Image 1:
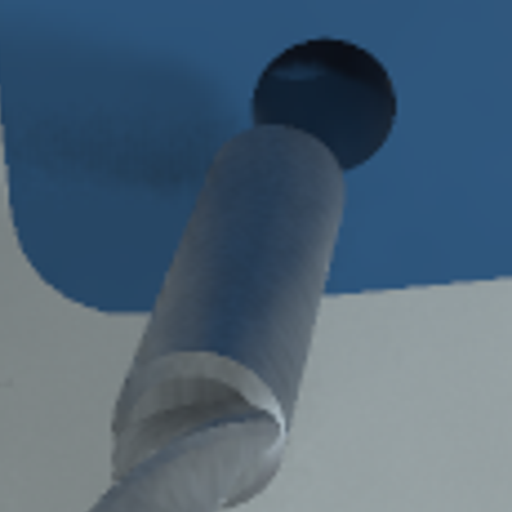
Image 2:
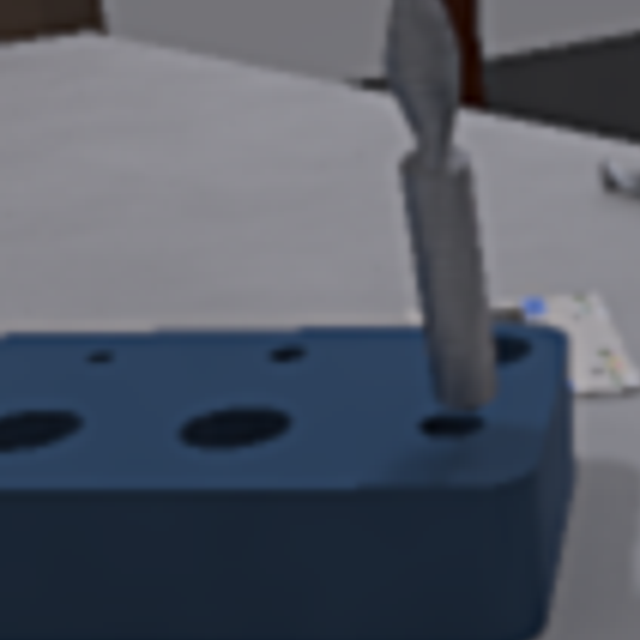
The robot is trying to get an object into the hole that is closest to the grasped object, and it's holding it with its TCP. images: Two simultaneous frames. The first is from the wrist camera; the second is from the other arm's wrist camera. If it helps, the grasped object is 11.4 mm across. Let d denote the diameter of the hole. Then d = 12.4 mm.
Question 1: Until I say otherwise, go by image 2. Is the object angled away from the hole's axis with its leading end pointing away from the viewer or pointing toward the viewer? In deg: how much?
11° away

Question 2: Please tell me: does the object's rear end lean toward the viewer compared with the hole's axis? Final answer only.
yes

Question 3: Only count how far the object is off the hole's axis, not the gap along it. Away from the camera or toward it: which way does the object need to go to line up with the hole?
away

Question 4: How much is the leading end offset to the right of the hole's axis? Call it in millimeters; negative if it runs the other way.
3

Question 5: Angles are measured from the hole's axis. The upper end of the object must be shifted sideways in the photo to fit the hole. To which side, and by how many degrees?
Right, 3°

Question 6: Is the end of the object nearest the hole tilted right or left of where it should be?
right
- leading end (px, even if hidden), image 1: (277, 185)
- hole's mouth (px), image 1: (323, 107)
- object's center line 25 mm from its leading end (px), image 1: (237, 311)
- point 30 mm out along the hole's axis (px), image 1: (362, 248)
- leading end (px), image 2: (466, 397)
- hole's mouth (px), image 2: (452, 424)
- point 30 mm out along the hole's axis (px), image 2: (439, 261)
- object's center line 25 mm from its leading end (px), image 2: (449, 268)
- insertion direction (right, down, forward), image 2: [0.06, 0.90, 0.42]
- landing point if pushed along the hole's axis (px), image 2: (469, 434)
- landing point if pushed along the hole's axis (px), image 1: (271, 154)

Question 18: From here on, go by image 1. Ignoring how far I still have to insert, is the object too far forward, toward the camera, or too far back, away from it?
It's too far back.

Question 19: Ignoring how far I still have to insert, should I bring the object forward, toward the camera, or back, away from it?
I should bring it forward.

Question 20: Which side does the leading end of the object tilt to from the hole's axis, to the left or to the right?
right

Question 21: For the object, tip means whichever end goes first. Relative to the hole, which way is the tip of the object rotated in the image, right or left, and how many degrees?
Right, 11 degrees
